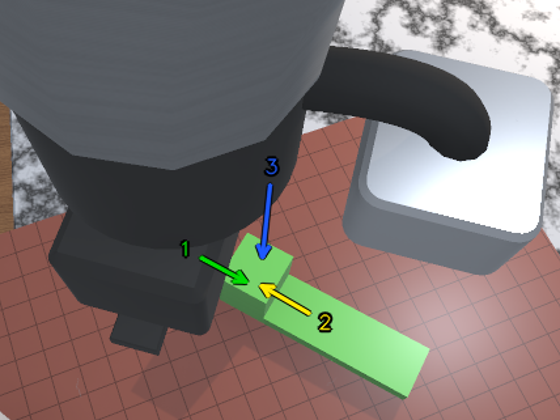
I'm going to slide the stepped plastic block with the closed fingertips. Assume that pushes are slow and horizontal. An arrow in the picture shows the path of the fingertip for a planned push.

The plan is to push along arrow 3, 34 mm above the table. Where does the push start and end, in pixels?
From [270, 185] to [262, 256]

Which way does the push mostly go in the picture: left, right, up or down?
down

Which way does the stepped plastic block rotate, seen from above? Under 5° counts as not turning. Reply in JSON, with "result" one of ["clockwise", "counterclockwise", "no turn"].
{"result": "counterclockwise"}
